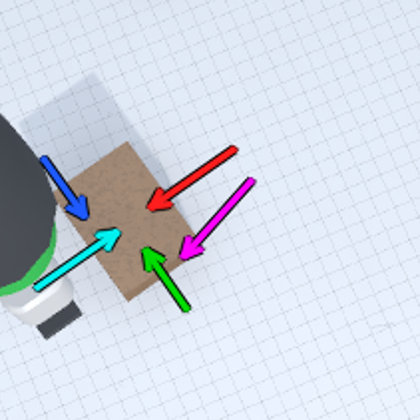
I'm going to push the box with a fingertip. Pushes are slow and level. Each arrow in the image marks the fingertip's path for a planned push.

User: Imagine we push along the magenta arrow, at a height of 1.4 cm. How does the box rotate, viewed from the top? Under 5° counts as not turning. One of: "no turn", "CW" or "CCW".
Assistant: CW
